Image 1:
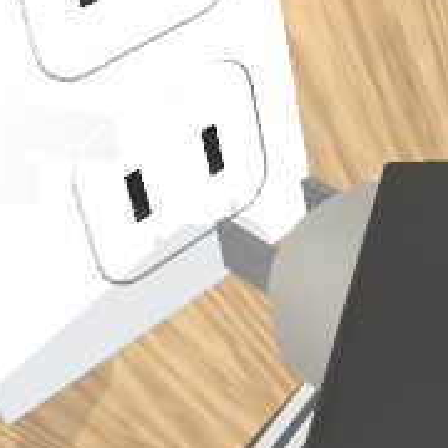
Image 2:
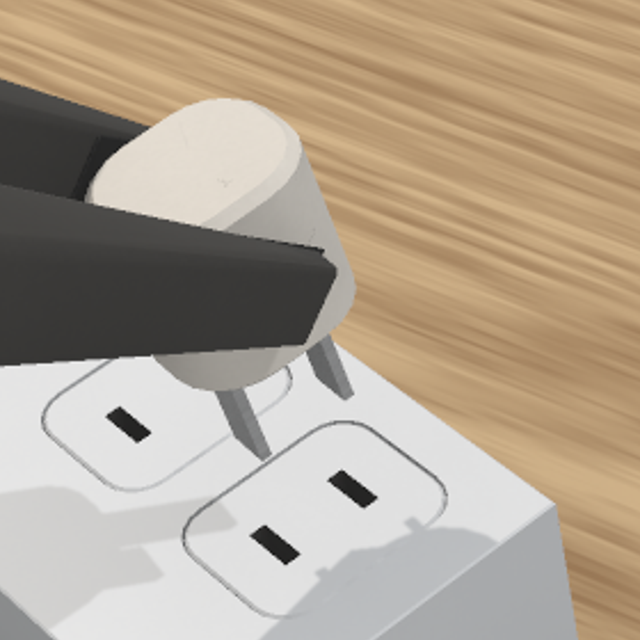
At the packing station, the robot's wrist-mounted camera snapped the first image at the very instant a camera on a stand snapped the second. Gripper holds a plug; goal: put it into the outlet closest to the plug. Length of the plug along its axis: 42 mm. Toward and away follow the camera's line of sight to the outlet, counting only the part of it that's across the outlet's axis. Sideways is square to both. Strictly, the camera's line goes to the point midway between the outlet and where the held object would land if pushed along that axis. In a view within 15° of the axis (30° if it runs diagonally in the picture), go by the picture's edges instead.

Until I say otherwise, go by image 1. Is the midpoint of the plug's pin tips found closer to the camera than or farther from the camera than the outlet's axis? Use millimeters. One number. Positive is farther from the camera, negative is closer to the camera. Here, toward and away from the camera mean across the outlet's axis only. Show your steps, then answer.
Image 1: tip at (266, 219), outlet at (176, 172)
Image 2: tip at (295, 418), outlet at (314, 516)
Let g be the gap along the axis, d the offset away from image 1's camera, and s the offset downward in image 1
s ≈ -0.4 mm
In image 1 it looks 12.2 mm out along the axis: 0.7 g + 0.72 d = 12.2
In image 2 it looks 12.1 mm out along the axis: 0.7 g - 0.27 d - 0.66 s = 12.1
Solving: g = 17.1 mm, d = 0.4 mm
Final answer: 0.4
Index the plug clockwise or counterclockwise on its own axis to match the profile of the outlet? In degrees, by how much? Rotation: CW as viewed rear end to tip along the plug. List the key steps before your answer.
Across its tip, its midline runs from (217, 243) to (312, 196)
Matched to the outlet, that would run from (218, 247) to (311, 192)
So it's rolled about 4° clockwise
Final answer: Counterclockwise, 4°
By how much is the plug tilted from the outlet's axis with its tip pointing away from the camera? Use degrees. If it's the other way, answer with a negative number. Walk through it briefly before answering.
If it were straight, the plug would be seen about 49° from end-on
It's seen about 42° from end-on
Its rear end leans 49 - 42 = 7° closer to the camera, so its tip points farther from the camera
Final answer: 7
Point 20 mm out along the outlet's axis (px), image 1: (278, 230)
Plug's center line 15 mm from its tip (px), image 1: (343, 265)
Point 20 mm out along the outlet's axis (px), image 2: (288, 403)
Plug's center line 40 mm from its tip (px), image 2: (193, 177)
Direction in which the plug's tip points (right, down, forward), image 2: [0.30, 0.76, 0.57]
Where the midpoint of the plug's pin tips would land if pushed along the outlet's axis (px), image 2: (317, 514)
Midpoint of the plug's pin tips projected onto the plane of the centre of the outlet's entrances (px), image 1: (179, 171)
